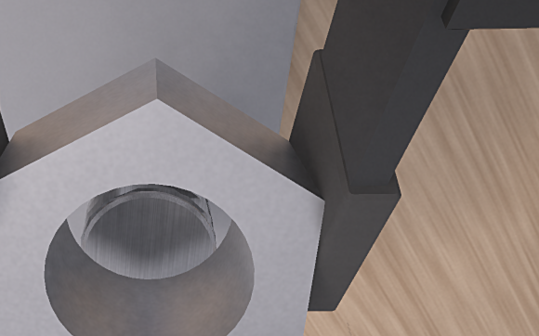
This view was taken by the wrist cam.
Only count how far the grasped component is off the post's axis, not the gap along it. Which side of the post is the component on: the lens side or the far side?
the lens side

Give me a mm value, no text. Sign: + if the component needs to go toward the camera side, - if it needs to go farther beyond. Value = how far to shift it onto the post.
-14

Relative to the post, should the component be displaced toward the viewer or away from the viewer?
Away from the viewer
